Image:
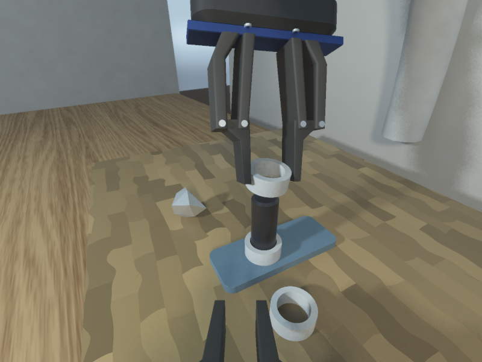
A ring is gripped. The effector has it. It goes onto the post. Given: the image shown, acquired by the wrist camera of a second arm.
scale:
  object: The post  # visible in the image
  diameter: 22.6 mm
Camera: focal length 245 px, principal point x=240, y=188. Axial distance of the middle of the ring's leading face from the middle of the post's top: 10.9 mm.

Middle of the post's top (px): x=265, y=196
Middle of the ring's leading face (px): x=266, y=184
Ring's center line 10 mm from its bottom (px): x=268, y=173
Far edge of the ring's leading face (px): x=266, y=173
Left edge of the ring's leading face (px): x=245, y=181
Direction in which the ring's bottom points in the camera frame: [-0.10, 0.80, 0.59]
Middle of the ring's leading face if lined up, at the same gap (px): x=265, y=184
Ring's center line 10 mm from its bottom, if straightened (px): x=266, y=173
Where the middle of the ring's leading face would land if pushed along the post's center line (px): x=265, y=196
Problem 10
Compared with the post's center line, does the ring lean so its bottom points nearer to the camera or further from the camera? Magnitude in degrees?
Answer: 4° further
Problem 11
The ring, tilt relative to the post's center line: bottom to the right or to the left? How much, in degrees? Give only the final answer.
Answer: 7° left
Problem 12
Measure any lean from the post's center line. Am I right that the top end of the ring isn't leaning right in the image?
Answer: No
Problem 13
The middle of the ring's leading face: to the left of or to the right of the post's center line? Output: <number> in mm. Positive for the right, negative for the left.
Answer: 0.2
